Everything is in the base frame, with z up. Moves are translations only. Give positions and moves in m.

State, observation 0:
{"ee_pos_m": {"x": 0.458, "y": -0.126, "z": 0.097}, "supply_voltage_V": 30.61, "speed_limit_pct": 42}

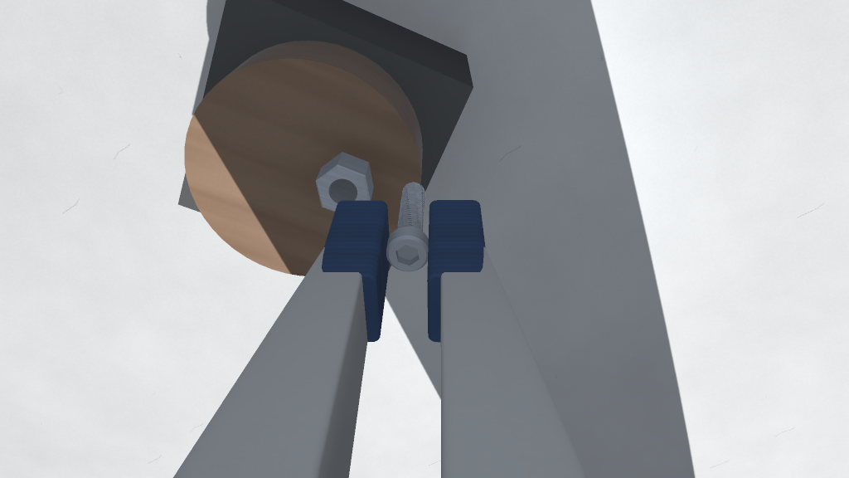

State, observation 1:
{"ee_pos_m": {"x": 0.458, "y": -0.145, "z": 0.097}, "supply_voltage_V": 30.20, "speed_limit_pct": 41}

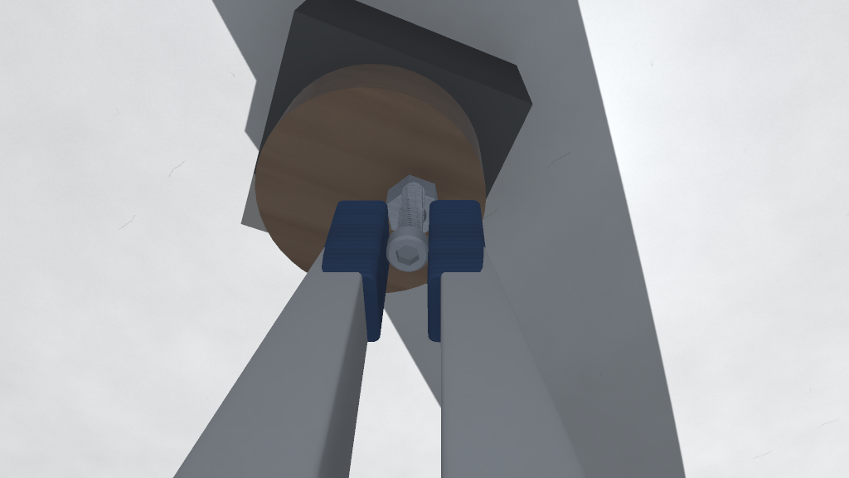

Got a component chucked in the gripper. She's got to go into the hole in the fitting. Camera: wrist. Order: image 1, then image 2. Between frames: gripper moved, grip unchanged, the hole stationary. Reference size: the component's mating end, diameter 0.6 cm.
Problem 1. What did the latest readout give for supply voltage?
30.20 V
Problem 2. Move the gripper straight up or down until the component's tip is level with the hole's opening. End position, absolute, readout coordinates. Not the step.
{"x": 0.458, "y": -0.145, "z": 0.094}
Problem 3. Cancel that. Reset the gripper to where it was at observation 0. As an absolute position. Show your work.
Now at {"x": 0.458, "y": -0.145, "z": 0.097}
Move by {"x": 0.000, "y": 0.019, "z": 0.000}
x: 0.458 + 0.000 = 0.458
y: -0.145 + 0.019 = -0.126
z: 0.097 + 0.000 = 0.097
Final answer: {"x": 0.458, "y": -0.126, "z": 0.097}
